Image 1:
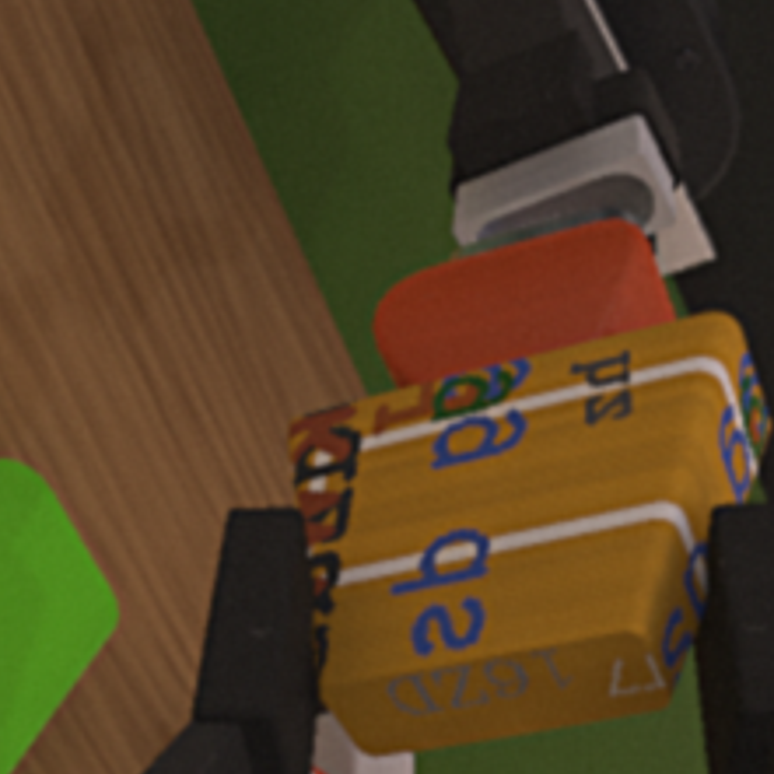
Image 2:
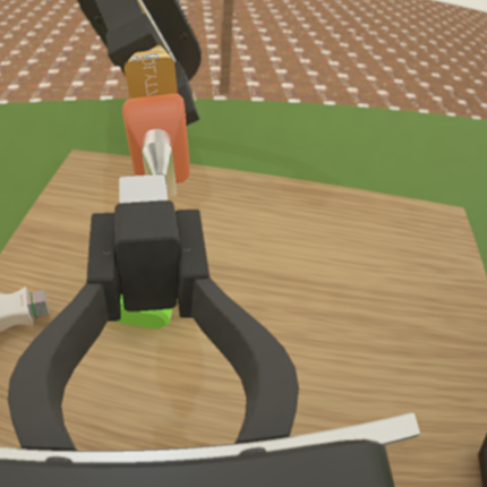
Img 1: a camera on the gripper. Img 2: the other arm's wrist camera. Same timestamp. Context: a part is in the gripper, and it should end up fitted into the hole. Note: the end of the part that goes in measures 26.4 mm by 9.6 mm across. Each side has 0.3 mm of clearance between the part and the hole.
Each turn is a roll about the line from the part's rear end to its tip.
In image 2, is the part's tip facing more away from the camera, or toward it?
Toward

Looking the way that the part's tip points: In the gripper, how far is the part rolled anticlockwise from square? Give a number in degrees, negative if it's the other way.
20.2

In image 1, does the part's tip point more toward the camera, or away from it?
Away
